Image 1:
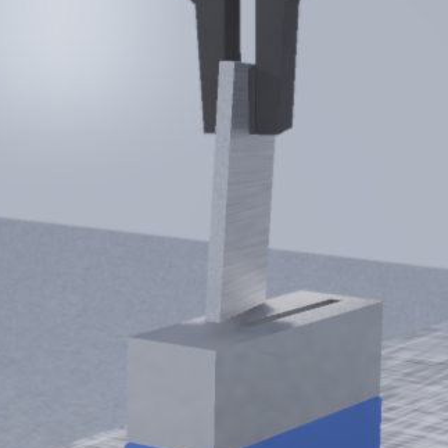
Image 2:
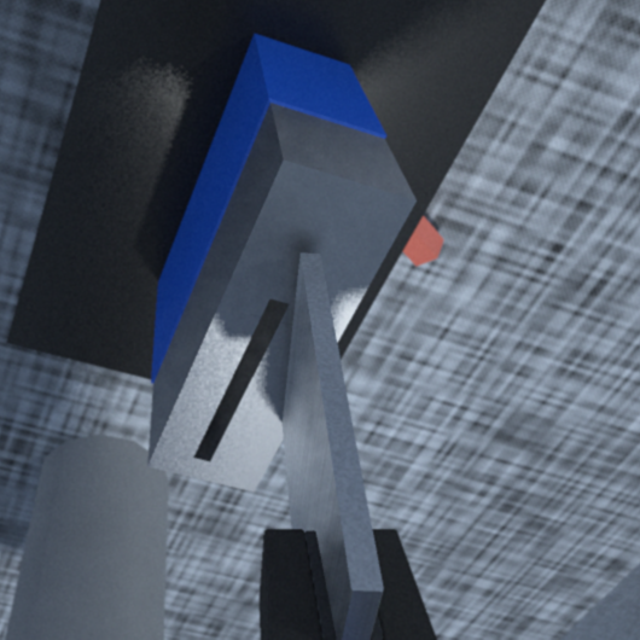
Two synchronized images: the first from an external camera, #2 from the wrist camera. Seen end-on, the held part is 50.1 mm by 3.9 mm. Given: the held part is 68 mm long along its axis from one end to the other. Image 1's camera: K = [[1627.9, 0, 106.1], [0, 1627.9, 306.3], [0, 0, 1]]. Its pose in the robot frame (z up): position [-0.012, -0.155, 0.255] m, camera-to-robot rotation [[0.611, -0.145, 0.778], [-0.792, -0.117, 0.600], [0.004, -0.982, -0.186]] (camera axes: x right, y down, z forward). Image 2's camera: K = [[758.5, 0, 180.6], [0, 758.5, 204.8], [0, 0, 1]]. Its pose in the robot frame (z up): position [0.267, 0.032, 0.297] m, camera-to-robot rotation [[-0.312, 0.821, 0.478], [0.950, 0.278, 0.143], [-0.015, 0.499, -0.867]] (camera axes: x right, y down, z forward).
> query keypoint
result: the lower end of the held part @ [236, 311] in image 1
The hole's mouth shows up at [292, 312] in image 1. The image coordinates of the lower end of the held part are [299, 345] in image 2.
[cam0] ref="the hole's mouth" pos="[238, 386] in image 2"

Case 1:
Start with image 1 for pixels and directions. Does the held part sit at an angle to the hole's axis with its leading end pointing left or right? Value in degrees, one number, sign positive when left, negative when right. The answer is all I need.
2

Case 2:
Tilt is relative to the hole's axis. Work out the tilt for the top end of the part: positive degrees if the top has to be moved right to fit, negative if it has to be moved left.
-2°

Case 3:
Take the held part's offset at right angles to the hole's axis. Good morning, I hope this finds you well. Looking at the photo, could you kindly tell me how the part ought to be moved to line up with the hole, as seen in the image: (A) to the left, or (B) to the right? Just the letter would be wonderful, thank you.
B

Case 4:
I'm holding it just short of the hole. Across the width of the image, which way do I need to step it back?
To the right.

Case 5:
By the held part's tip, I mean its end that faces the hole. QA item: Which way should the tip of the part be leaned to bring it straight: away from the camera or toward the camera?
The tip should be leaned 3° away from the camera.

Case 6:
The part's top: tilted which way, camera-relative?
Away from the camera.

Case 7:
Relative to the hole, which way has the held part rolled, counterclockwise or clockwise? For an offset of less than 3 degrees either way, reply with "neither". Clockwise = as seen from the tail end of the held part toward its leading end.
Counterclockwise

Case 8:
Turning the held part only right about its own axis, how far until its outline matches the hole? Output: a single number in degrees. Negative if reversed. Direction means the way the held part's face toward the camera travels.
-18

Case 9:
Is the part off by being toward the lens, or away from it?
Toward the lens, 10 mm.

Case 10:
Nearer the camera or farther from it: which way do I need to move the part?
Farther from it.

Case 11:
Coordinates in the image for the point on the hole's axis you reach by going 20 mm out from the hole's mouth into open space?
[294, 242]

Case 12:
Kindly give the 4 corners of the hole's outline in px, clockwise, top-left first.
[236, 325], [330, 298], [343, 300], [250, 327]

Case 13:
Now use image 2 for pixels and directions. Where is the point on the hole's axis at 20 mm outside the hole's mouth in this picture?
[242, 455]

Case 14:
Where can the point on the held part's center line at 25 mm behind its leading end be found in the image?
[311, 439]

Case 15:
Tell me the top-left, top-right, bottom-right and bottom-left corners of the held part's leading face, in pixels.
[300, 252], [320, 252], [299, 424], [282, 423]

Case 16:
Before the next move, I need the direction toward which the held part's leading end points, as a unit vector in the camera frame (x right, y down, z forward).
[0.04, -0.55, 0.83]

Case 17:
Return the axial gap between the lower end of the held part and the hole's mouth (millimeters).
2

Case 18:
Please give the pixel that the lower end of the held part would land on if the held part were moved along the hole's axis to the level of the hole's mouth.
[298, 340]

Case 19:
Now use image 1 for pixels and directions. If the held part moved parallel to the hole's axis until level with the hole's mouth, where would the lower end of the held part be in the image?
[236, 317]
